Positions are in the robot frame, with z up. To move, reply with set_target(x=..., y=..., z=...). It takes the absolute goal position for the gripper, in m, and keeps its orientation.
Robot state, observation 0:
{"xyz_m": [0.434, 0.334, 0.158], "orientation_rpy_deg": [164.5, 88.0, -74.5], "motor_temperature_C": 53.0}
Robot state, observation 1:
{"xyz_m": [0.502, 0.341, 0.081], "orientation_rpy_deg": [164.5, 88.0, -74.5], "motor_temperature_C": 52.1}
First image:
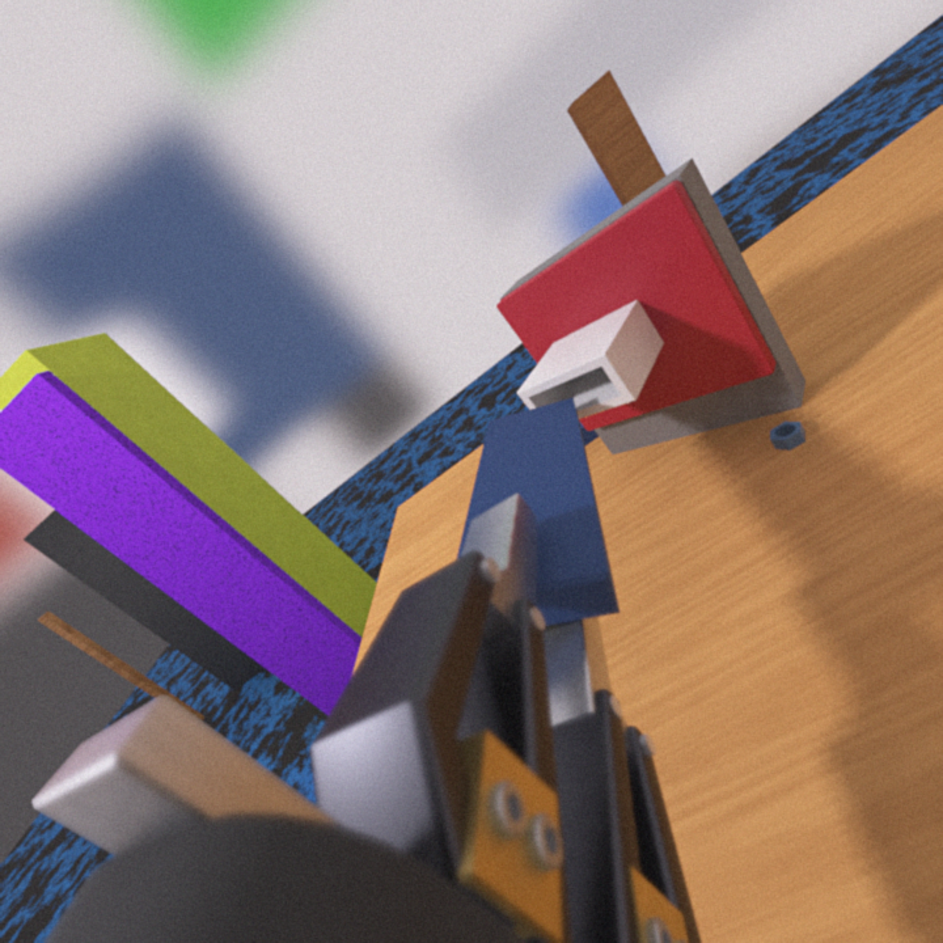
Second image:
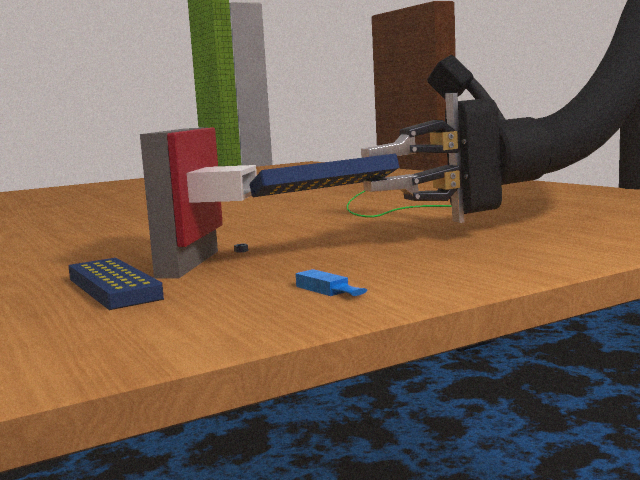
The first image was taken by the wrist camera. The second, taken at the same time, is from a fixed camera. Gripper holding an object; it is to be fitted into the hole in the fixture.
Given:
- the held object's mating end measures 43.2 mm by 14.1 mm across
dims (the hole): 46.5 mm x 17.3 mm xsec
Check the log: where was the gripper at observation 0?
[0.434, 0.334, 0.158]
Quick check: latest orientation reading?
[164.5, 88.0, -74.5]
